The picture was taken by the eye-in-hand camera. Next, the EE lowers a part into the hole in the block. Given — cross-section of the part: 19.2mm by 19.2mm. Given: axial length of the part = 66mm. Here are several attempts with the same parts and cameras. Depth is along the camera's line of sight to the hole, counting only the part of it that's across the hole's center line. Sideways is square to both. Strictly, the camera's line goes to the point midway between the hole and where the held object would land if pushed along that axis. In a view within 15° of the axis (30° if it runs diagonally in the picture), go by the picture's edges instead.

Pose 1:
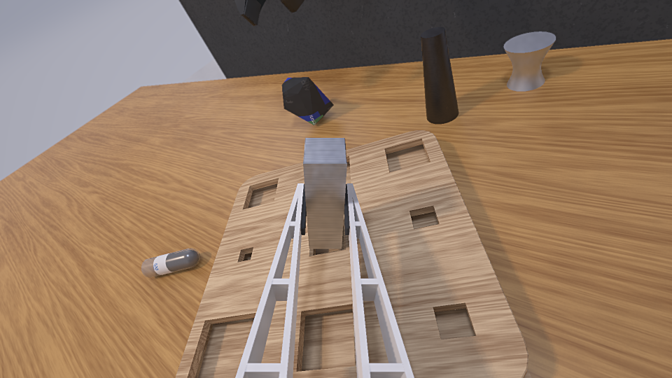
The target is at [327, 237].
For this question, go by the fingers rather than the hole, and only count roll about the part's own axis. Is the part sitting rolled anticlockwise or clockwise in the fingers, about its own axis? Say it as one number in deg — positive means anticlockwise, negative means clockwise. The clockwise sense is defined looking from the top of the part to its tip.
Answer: 0.0
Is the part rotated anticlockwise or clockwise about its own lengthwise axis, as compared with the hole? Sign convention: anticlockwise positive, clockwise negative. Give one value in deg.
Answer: 0.9
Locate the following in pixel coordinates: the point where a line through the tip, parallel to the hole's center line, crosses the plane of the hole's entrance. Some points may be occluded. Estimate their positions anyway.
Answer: [327, 239]

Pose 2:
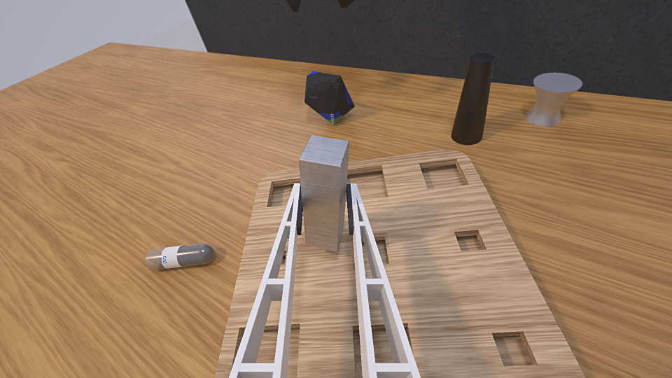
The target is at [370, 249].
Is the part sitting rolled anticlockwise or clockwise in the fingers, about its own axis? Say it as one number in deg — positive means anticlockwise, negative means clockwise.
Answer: -14.5
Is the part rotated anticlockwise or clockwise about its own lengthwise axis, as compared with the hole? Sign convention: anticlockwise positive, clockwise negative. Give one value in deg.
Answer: -14.5
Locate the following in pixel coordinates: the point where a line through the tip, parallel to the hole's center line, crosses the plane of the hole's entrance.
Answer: [328, 246]

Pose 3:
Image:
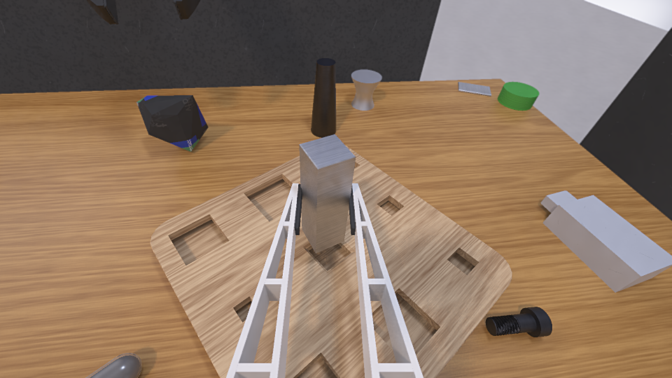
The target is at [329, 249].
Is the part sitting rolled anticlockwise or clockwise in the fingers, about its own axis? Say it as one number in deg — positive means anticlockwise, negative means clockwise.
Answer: 27.9
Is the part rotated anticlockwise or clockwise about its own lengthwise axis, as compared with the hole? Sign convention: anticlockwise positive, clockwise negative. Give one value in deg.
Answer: -12.8
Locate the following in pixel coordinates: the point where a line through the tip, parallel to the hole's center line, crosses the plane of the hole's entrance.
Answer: [322, 244]
